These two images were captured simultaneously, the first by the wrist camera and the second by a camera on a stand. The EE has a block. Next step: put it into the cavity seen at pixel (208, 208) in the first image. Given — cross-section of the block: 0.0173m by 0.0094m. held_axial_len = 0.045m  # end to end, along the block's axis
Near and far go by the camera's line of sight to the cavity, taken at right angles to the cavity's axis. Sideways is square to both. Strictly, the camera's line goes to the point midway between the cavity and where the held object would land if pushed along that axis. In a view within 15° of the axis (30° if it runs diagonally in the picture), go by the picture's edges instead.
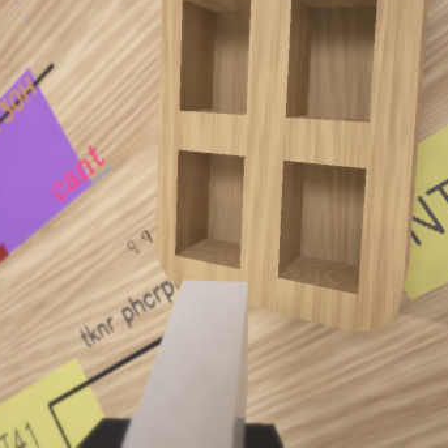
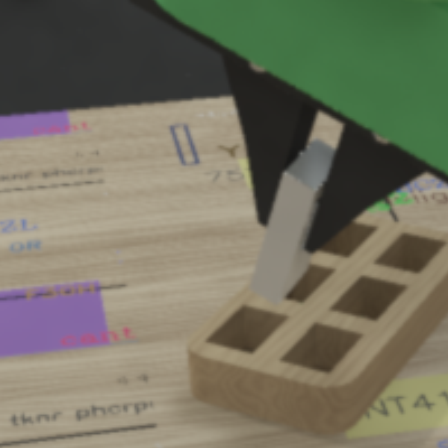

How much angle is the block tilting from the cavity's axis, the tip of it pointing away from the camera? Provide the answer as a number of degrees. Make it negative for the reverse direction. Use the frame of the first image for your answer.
11
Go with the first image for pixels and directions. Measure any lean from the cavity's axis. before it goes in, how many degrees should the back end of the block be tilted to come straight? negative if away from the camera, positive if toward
-11°
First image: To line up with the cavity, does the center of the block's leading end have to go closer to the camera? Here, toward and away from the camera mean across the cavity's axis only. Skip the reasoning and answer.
No
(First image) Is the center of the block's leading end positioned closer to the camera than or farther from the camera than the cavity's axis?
Closer
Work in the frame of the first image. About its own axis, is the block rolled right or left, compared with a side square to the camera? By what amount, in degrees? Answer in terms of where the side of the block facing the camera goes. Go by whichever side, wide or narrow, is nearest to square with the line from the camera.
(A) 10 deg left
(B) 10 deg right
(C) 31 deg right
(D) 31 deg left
A
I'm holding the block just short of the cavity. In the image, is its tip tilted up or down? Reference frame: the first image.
Up
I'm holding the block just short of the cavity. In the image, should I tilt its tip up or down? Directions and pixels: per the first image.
Down
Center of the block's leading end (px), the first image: (216,331)
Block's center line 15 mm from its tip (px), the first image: (200,419)
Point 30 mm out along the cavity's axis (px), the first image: (110,249)
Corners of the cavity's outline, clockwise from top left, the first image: (178,149), (244,156), (240,269), (175,255)
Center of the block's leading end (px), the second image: (277,279)
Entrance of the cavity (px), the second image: (247,328)
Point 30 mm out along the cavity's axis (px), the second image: (243,238)
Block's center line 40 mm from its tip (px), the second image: (311,177)
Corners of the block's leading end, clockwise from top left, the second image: (278,253), (306,270), (277,306), (248,289)
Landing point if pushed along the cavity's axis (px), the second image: (280,358)
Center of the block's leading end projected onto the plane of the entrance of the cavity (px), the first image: (277,271)
